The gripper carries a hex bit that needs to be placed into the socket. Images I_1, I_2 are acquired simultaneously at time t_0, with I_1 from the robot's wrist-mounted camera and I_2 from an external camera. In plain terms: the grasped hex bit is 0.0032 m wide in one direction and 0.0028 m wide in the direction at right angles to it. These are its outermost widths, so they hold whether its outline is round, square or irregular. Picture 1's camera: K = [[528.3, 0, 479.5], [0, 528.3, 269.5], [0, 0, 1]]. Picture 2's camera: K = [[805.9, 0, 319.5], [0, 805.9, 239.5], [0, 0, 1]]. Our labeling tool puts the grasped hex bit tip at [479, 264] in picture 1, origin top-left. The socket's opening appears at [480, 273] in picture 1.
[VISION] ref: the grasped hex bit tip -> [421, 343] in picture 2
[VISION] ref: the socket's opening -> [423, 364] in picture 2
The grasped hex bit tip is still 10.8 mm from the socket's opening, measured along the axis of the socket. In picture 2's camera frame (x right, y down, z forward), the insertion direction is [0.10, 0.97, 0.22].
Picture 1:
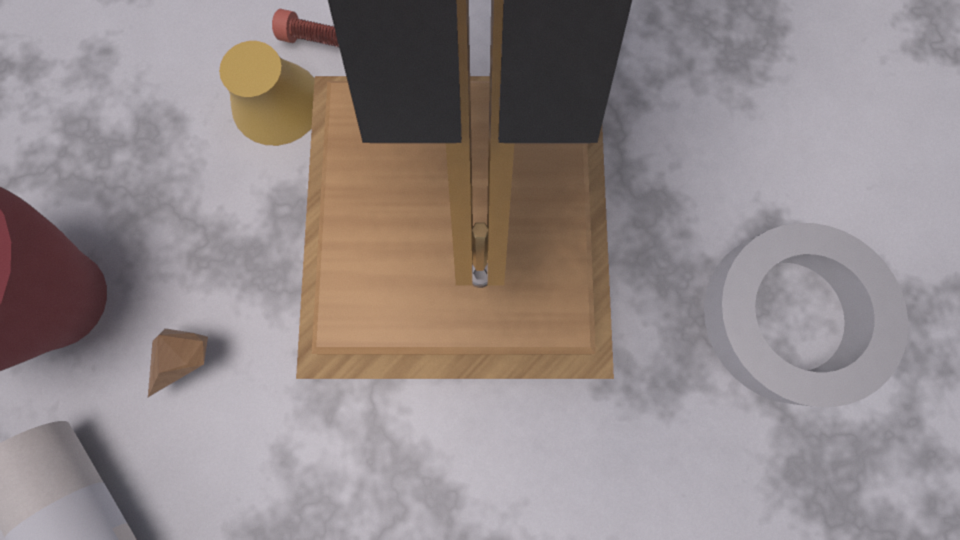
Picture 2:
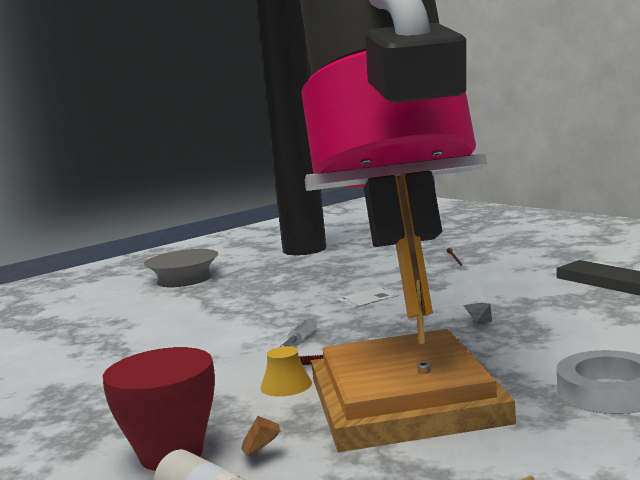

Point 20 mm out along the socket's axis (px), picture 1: [480, 256]
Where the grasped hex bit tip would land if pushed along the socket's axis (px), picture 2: [423, 364]
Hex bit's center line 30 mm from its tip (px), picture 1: [480, 232]
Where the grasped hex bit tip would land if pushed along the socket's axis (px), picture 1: [479, 273]
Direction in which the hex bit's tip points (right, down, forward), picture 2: [0.10, 0.97, 0.23]
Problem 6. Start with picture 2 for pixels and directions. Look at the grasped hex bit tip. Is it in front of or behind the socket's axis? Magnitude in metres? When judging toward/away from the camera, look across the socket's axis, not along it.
In front, 0.0001 m
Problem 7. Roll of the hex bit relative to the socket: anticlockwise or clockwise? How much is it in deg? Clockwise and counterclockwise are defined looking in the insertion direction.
0°
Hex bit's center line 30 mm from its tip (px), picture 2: [417, 283]
